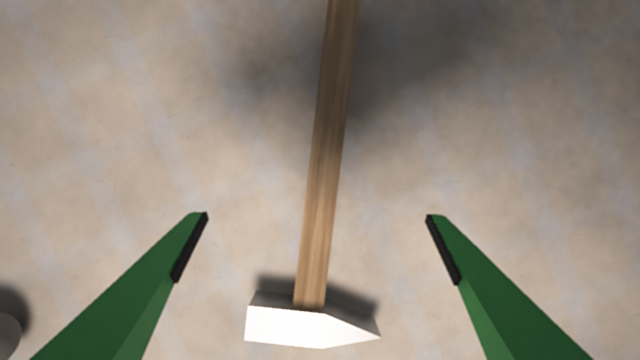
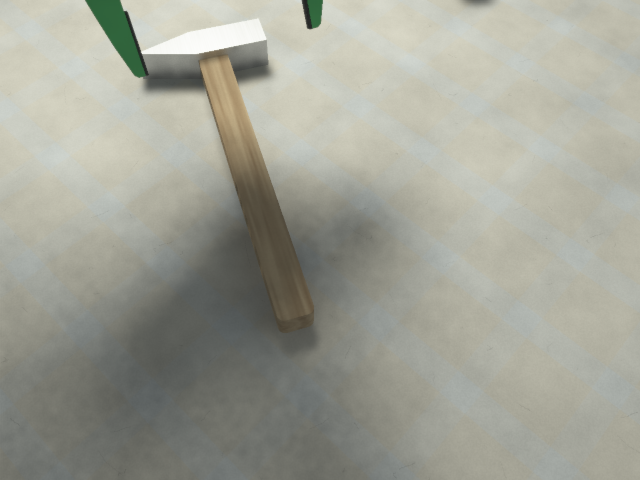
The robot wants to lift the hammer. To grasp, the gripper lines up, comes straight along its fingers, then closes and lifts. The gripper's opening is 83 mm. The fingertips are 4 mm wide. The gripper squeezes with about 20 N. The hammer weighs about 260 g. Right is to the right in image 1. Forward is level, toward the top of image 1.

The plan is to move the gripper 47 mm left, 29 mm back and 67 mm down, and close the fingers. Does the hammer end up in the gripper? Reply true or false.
false

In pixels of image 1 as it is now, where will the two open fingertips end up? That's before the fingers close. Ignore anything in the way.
(174, 241) and (307, 243)

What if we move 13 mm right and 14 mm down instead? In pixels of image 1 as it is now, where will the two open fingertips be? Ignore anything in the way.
(251, 209) and (442, 211)
